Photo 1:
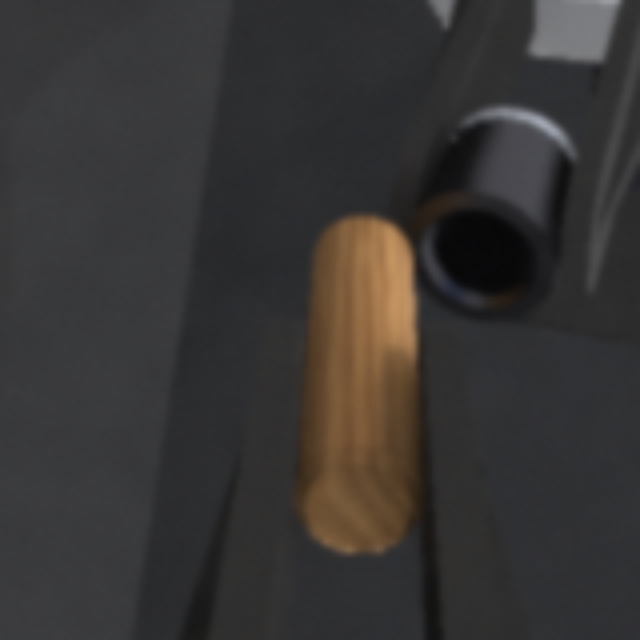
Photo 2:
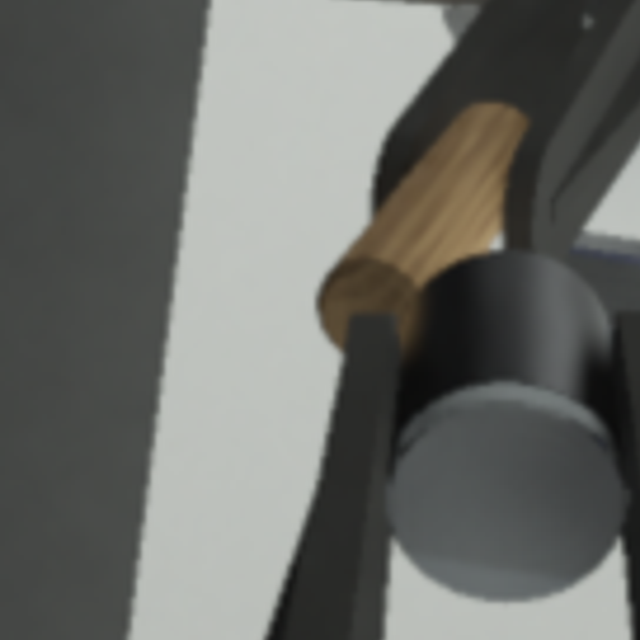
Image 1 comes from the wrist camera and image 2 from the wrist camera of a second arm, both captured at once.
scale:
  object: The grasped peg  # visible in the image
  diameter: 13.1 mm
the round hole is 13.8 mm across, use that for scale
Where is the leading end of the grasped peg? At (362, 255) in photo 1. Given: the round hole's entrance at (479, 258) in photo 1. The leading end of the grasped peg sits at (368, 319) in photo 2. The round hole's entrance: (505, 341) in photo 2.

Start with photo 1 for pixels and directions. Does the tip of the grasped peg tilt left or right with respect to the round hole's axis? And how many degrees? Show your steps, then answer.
Tip at (362, 255)
30 mm back along its center line: (360, 394)
If it were straight, that would be at (286, 402)
The difference has a component of 63.9 px right
At about 8.83 px/mm, that's 63.9 / 8.83 = 7.2 mm
Its rear end leans asin(7.2 / 30) = 14° that way, so its tip points left
=> 14° left

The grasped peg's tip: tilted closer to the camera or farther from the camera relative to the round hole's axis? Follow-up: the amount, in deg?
10° farther
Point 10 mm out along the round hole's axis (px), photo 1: (462, 301)
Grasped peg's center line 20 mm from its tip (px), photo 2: (429, 237)
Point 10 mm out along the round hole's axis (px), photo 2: (505, 286)
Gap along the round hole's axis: 7.1 mm
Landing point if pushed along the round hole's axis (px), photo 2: (362, 359)
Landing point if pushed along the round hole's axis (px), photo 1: (377, 227)

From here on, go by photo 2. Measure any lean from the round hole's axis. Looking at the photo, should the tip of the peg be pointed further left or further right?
It should be pointed further right.

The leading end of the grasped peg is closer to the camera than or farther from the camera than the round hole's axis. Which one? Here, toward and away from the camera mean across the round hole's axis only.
Farther

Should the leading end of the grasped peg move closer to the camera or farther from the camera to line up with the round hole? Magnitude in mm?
3.3 mm closer
